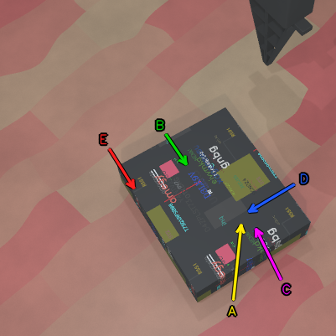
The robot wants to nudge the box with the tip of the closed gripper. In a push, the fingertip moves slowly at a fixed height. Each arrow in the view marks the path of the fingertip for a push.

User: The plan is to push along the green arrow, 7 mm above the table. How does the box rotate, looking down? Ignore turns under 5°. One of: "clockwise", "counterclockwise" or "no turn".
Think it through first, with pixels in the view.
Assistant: The push goes from [166, 134] to [186, 163].
In the view, it goes mostly down.
The center of mass is at [212, 200].
The push's line passes through the center of mass.
Pushing down, through the center of mass, slides it with almost no turn.
Answer: no turn
